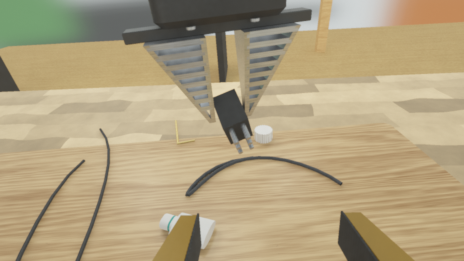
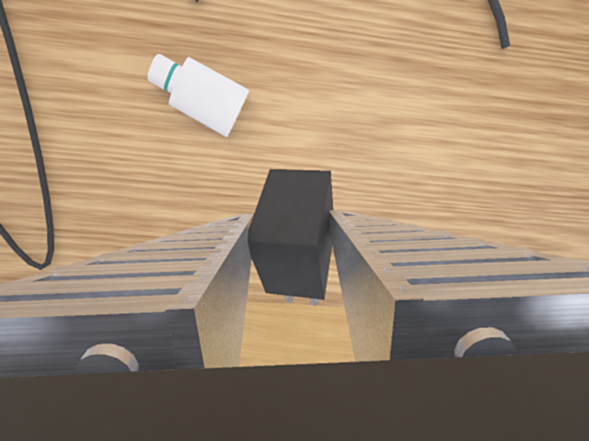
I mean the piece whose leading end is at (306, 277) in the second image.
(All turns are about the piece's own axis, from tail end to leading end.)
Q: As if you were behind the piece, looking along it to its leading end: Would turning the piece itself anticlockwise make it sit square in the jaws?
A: Yes
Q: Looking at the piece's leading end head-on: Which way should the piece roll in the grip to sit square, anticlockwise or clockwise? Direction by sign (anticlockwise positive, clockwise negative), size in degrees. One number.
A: -13
